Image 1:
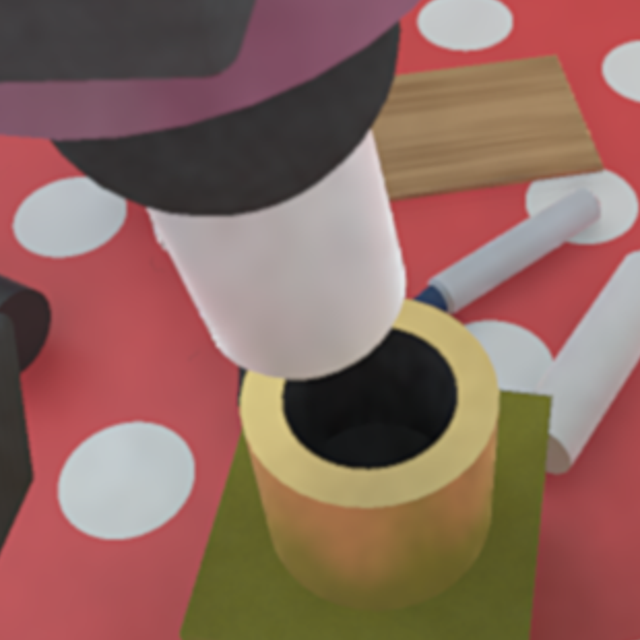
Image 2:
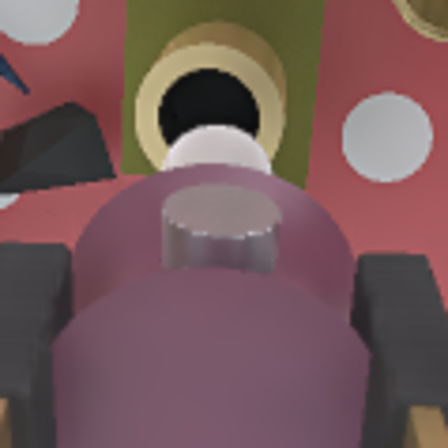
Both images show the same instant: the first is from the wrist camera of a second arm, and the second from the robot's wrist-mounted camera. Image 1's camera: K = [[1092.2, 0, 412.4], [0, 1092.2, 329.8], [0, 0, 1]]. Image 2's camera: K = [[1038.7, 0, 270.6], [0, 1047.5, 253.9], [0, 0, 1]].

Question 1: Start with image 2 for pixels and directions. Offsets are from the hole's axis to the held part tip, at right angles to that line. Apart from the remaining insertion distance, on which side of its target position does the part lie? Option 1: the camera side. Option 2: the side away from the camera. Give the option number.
2
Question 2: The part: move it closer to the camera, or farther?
Closer
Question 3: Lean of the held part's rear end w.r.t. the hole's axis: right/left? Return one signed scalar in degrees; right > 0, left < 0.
6
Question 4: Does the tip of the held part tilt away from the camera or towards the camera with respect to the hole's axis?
Towards
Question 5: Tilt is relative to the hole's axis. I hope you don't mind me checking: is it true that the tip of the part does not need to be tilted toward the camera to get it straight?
Yes
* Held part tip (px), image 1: [307, 298]
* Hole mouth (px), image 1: [369, 394]
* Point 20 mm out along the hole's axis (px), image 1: [360, 283]
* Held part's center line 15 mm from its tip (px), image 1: [271, 200]
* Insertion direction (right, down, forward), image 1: [0.02, 0.63, 0.78]
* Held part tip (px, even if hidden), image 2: [217, 174]
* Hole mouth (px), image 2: [208, 119]
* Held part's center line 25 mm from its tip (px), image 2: [215, 236]
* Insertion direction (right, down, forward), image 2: [0.04, -0.37, 0.93]
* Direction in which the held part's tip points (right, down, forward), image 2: [-0.03, -0.48, 0.88]
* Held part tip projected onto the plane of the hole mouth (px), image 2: [225, 143]
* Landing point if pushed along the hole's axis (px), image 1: [324, 415]
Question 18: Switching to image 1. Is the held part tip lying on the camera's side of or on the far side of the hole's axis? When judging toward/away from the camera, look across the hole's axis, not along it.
Camera's side
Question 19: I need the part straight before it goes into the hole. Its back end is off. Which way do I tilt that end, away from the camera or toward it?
Away from the camera.
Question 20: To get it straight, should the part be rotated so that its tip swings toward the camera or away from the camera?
Toward the camera
